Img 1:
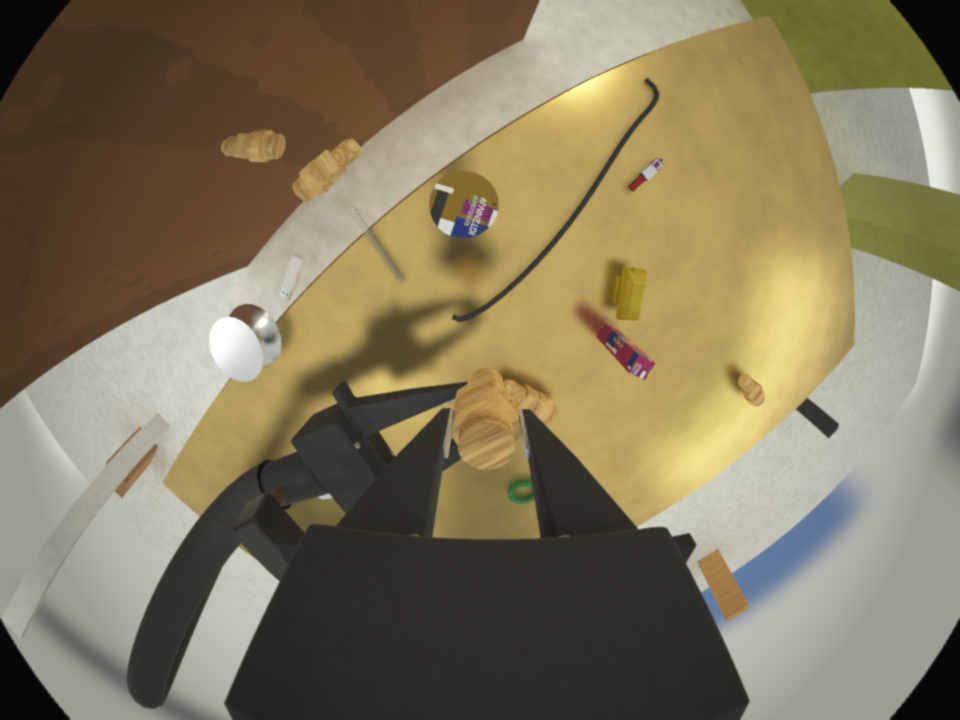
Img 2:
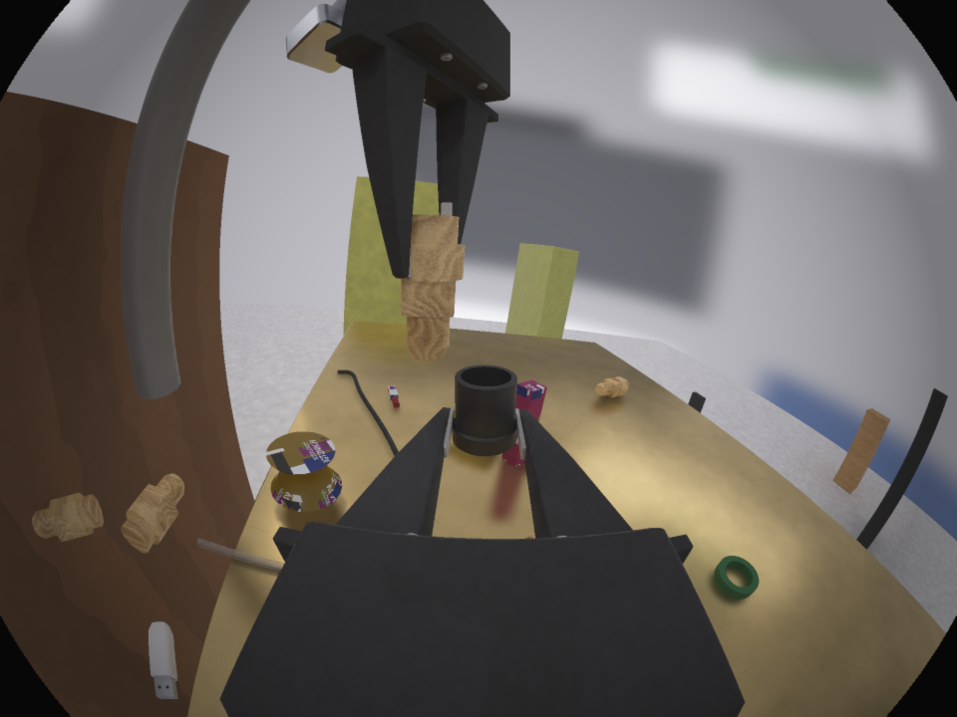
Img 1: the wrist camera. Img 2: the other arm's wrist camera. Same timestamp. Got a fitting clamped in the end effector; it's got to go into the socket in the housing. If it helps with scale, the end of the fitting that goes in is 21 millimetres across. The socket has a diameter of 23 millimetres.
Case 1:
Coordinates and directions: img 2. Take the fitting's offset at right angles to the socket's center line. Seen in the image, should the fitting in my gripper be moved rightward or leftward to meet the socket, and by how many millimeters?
Rightward, 27.7 mm
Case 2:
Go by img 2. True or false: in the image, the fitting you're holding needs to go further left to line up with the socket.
False
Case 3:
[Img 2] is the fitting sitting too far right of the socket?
no
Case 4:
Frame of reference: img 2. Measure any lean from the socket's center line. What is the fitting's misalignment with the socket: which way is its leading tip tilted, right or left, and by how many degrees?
Left, 2 degrees
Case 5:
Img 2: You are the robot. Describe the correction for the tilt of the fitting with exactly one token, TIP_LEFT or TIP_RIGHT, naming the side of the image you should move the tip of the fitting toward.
TIP_RIGHT
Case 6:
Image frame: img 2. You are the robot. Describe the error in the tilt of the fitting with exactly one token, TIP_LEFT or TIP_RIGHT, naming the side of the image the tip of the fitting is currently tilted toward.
TIP_LEFT
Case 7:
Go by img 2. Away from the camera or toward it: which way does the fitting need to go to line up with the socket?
toward
